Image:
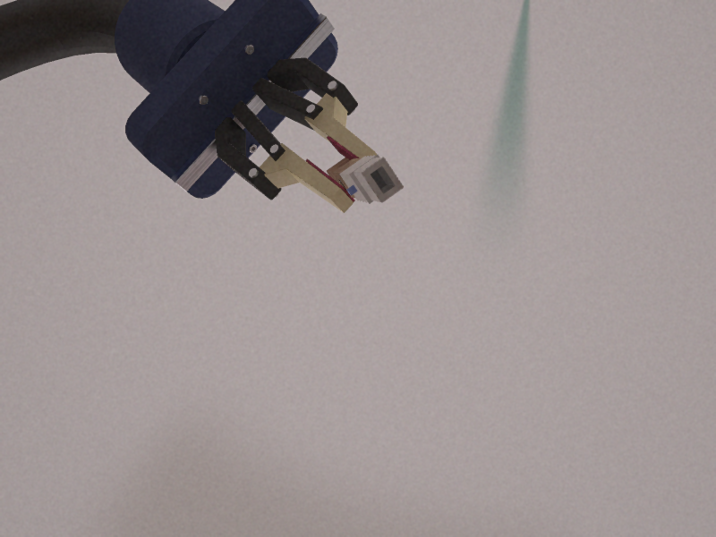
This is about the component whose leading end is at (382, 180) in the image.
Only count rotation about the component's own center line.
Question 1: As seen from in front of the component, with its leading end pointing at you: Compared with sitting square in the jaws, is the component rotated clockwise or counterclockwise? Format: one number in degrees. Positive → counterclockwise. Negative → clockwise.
-12.8
